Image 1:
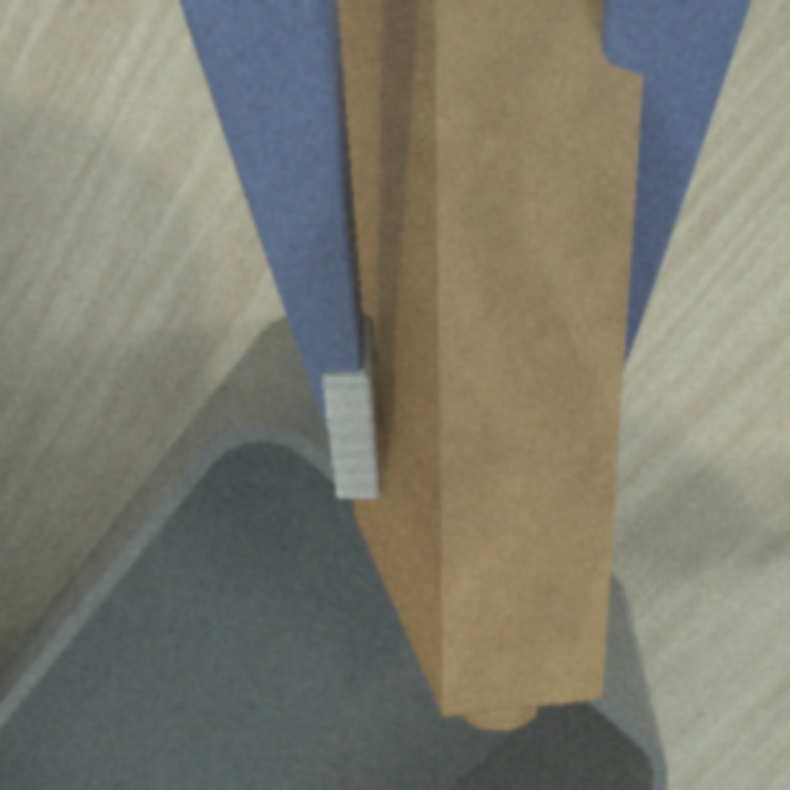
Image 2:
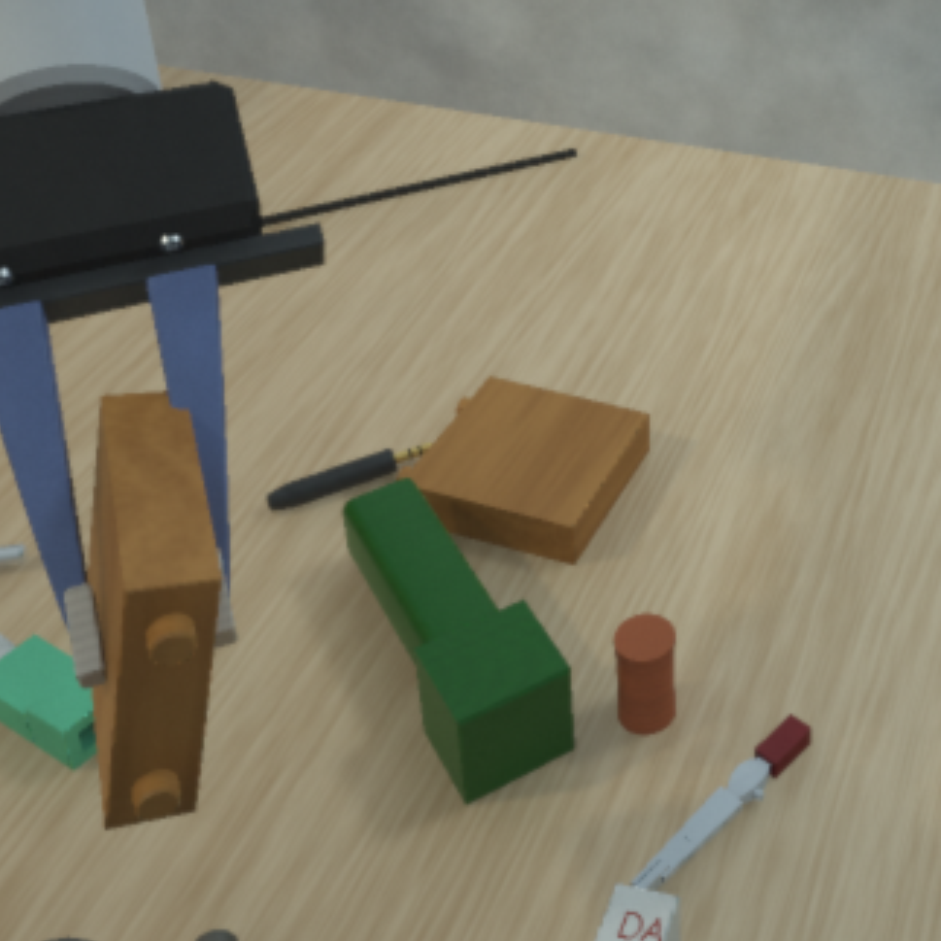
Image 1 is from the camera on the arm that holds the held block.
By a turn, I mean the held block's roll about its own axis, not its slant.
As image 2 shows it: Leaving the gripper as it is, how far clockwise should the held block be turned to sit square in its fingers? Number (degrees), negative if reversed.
-12
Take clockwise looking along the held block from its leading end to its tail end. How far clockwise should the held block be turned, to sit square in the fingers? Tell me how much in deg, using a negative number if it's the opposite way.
-12
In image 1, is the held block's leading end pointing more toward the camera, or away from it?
away
